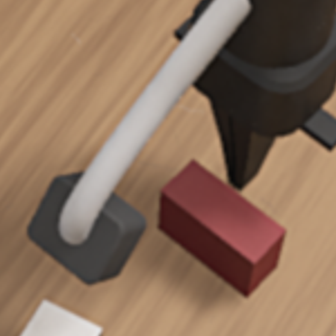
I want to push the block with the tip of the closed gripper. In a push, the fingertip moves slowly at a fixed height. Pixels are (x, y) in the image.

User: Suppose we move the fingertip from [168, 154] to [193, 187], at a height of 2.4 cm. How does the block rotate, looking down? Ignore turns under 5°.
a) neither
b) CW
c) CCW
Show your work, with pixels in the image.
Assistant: In the image, it goes mostly down.
The center of mass is at [220, 229].
The push's line passes through the center of mass.
Pushing down, through the center of mass, slides it with almost no turn.
Answer: a
